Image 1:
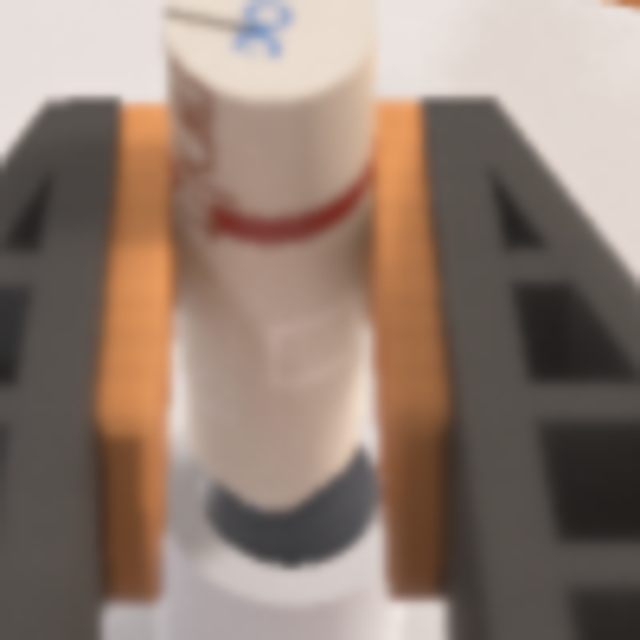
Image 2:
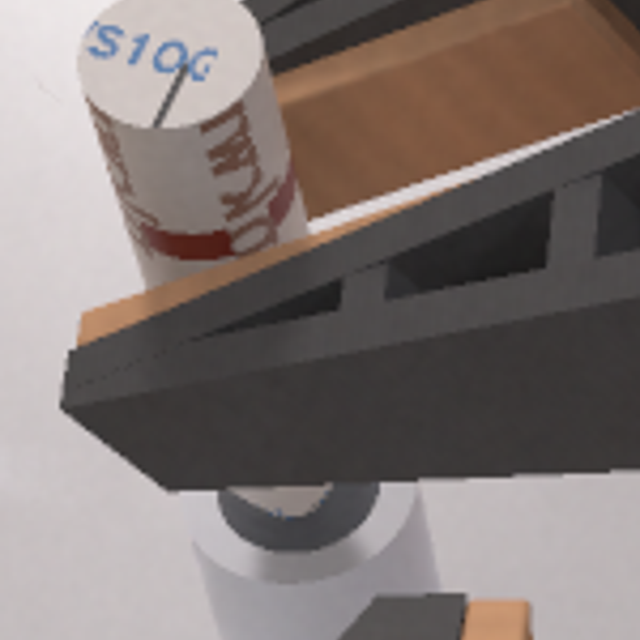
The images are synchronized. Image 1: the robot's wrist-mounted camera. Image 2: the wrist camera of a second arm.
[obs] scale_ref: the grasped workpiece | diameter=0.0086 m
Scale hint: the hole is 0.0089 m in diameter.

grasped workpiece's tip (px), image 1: (273, 471)
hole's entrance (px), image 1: (290, 488)
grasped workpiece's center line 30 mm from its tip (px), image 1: (271, 106)
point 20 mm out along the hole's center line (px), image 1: (311, 262)
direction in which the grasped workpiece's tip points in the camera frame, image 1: [-0.01, 0.57, 0.82]
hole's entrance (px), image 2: (298, 486)
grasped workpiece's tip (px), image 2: (291, 484)
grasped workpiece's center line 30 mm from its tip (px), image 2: (193, 138)
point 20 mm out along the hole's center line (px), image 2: (240, 253)
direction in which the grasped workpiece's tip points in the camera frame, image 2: [0.02, 0.49, 0.87]
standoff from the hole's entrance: 1.4 mm
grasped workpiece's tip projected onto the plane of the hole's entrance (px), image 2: (295, 499)
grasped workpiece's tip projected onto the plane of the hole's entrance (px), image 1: (272, 486)

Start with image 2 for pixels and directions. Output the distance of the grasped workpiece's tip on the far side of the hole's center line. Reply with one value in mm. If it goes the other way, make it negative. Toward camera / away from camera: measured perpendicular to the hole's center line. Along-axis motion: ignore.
-0.8

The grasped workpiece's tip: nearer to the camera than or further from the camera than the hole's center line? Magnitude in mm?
nearer, 0.8 mm

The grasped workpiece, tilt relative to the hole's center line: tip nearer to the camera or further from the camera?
further

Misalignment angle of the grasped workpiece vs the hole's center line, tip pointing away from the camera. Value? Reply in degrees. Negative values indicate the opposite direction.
2
